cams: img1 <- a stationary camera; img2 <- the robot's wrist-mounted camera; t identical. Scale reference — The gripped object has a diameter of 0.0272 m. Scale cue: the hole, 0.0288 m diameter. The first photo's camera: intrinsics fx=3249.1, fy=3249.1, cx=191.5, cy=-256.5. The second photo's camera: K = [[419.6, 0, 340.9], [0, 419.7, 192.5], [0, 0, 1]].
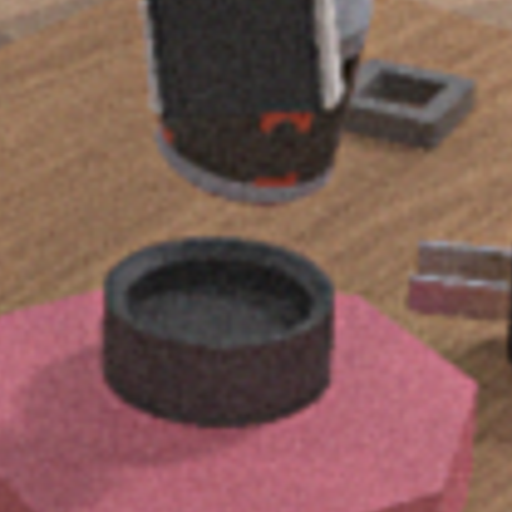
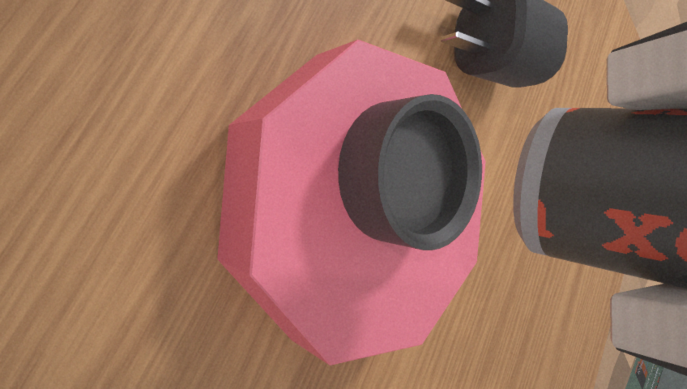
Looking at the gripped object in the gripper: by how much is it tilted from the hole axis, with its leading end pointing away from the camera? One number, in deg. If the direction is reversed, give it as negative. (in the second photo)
-10
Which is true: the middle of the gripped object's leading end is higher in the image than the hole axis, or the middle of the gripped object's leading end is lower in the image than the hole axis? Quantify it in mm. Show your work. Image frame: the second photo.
Leading end at [537, 180], hole at [436, 173]
Gap along the axis ≈ 22.2 mm
Pushed straight in, it lands at [444, 177]
Its miss has a component of 3.9 px down in the image
Scale that way ≈ 4.34 px/mm
Offset = 3.9 / 4.34 = 0.9 mm
Answer: 0.9 mm lower
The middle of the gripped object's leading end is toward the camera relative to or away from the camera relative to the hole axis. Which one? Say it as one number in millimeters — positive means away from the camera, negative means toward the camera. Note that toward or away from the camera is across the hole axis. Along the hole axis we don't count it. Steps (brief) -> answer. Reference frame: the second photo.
The second photo: leading end at [537, 180], hole at [436, 173]
The first photo: leading end at [242, 161], hole at [219, 289]
Let g be the gap along the axis, d the offset away from the second photo's camera, and s the offset downward in the second photo
s ≈ 0.9 mm
In the second photo it looks 18.9 mm out along the axis: 0.76 g + 0.65 d = 18.9
In the first photo it looks 2.9 mm across the axis (right is positive): 0.99 d - 0.14 s = 2.9
Solving: g = 22.3 mm, d = 3.1 mm
Answer: +3.1
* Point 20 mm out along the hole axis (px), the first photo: [222, 170]
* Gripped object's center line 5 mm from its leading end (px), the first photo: [248, 133]
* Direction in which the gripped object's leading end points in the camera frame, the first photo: [-0.18, 0.89, 0.42]
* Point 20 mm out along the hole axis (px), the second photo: [517, 175]
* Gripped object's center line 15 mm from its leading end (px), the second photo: [630, 191]
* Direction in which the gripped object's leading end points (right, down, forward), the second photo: [-0.73, -0.15, 0.67]
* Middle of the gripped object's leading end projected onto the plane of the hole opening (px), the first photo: [238, 293]
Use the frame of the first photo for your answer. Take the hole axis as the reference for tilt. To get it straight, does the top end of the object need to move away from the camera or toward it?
Away
